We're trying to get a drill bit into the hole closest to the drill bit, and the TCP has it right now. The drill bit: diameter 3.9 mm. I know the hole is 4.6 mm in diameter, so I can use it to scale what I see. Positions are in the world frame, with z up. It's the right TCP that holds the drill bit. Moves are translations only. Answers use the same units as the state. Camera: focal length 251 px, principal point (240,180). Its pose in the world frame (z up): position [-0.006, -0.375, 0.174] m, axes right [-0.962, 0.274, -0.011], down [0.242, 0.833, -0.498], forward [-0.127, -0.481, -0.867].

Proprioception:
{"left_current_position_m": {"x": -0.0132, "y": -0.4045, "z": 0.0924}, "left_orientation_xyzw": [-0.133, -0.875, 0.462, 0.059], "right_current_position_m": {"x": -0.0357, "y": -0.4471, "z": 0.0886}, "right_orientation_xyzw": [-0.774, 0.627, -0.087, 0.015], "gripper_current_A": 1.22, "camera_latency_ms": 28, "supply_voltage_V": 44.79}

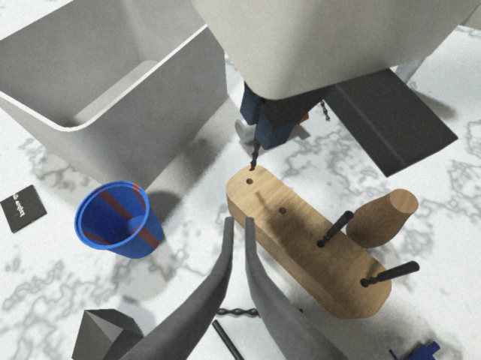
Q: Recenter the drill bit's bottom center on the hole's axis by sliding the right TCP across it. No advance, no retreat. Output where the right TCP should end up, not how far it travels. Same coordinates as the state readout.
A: {"x": -0.0348, "y": -0.4479, "z": 0.0886}

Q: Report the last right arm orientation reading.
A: [-0.774, 0.627, -0.087, 0.015]
